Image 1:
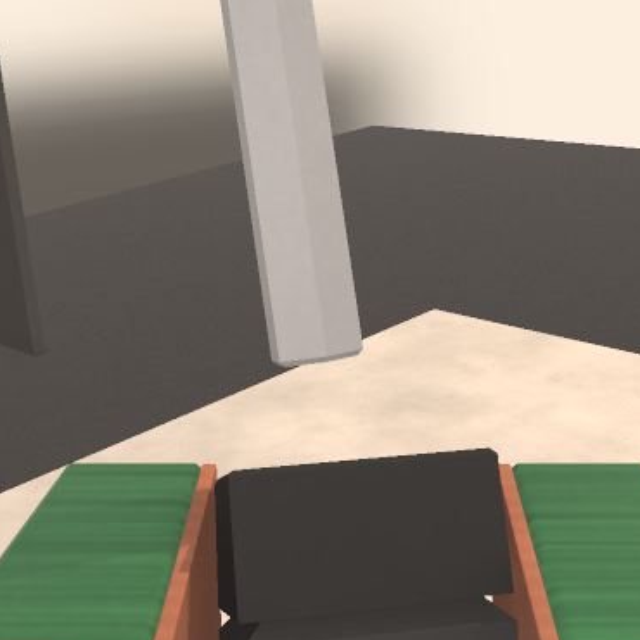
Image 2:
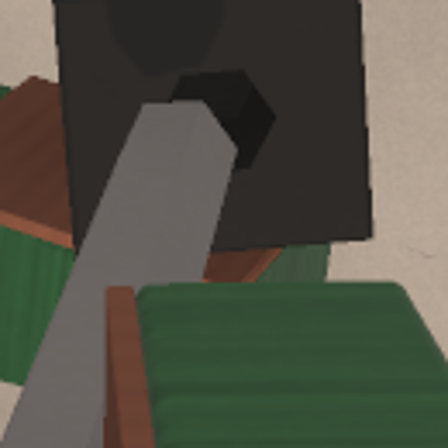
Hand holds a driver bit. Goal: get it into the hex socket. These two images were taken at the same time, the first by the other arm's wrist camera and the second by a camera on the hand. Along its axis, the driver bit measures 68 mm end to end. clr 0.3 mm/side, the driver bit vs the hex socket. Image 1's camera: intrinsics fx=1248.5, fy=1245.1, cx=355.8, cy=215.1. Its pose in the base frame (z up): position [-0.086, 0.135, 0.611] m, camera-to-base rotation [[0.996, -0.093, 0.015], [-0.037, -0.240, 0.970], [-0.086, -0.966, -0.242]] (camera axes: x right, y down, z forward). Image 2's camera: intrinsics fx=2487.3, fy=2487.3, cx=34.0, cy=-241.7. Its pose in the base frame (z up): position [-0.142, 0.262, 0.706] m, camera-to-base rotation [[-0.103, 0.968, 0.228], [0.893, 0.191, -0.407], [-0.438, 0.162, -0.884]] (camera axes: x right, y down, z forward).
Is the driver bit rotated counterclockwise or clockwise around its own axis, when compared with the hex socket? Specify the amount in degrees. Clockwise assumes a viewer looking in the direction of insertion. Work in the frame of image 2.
counterclockwise, 2°
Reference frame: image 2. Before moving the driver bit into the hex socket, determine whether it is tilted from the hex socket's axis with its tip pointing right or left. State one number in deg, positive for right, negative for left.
9
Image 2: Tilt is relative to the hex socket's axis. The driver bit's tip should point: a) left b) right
a
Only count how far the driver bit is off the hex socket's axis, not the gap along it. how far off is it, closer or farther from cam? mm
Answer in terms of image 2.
closer, 1.8 mm
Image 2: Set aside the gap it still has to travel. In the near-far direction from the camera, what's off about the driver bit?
It's too near the camera.
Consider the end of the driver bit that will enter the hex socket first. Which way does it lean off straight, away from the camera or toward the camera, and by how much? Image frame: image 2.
Away from the camera, 6°
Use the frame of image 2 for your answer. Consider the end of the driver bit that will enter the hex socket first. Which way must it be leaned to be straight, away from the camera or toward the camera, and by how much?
Toward the camera, 6°
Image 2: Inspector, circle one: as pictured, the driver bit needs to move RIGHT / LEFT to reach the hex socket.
Right
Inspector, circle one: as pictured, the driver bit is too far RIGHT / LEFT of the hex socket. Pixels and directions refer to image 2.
Left
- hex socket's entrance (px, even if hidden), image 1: x=341, y=465
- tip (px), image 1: x=317, y=360
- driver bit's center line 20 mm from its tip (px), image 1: x=276, y=75
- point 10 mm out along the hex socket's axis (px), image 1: x=328, y=324
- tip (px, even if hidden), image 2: x=178, y=149
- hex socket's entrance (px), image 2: x=215, y=122
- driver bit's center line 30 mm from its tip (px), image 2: x=107, y=356
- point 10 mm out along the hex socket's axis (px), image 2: x=231, y=188
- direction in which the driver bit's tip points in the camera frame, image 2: [0.16, -0.16, 0.97]
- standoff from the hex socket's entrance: 7.2 mm
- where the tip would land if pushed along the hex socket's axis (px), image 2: x=169, y=103
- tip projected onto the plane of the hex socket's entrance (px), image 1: x=326, y=465
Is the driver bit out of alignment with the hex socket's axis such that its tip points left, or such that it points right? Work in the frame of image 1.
right
